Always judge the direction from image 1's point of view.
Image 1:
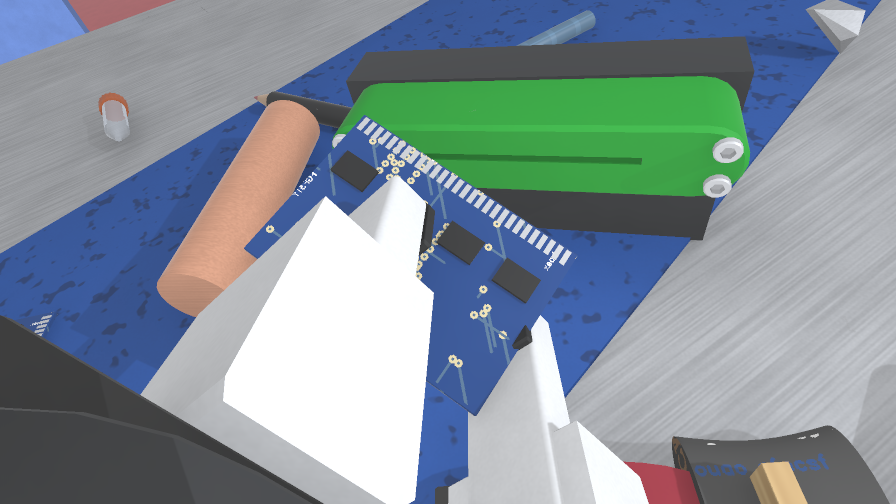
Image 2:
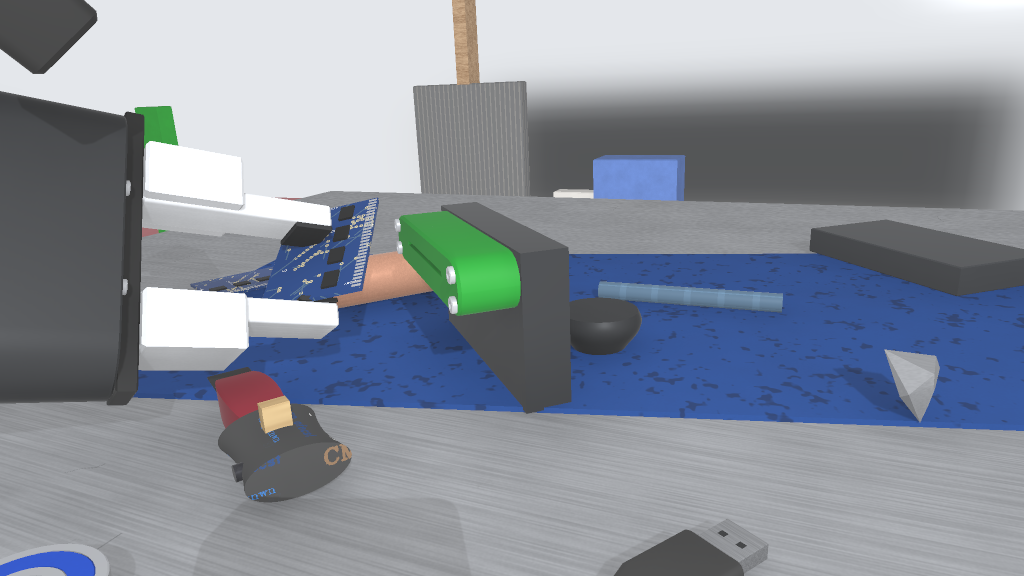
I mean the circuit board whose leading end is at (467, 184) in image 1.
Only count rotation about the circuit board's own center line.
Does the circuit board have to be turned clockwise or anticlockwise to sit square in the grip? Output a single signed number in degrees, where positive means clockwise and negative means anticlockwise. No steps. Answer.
30
